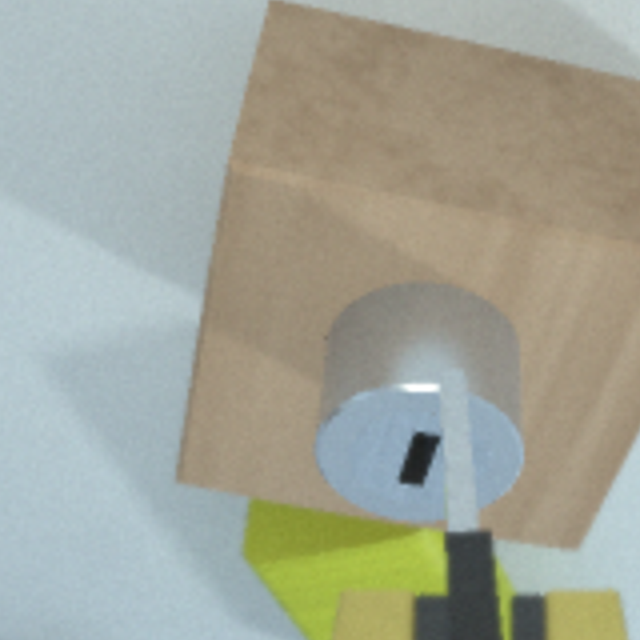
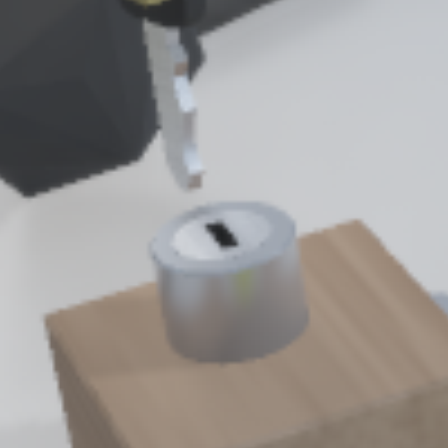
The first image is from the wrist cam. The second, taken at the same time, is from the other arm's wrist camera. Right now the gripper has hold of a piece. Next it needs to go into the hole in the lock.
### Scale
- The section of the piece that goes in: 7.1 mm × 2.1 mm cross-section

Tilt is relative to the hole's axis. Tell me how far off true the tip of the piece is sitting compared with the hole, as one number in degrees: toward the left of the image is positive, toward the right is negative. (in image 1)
3°
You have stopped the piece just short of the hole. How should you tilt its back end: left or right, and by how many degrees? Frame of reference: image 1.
Left, 3°
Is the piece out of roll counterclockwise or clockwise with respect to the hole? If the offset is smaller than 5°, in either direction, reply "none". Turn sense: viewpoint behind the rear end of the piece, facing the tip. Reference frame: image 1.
Counterclockwise
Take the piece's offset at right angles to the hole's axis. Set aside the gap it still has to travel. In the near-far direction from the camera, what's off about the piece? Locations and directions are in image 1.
It's too near the camera.
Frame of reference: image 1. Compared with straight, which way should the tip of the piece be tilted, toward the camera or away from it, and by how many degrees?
Toward the camera, 5°
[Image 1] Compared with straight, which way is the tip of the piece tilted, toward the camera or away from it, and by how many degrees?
Away from the camera, 5°
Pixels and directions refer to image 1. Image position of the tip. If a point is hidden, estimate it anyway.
[450, 379]
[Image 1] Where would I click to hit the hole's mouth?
[418, 459]
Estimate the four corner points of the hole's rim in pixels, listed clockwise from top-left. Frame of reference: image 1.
[414, 430], [441, 435], [423, 486], [396, 482]
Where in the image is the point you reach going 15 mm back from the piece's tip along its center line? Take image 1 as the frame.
[460, 503]
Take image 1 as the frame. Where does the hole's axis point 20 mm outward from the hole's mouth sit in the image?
[412, 637]
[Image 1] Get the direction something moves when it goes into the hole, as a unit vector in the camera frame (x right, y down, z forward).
[0.00, -0.59, 0.81]
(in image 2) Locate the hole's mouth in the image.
[221, 235]
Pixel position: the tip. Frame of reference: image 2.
[190, 187]
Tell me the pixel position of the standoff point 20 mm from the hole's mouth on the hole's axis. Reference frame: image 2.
[198, 101]
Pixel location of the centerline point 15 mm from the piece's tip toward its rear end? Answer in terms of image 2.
[173, 84]
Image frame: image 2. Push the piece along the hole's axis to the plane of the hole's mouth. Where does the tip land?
[191, 197]
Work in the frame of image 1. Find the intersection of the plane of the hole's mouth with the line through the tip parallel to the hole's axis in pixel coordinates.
[450, 367]
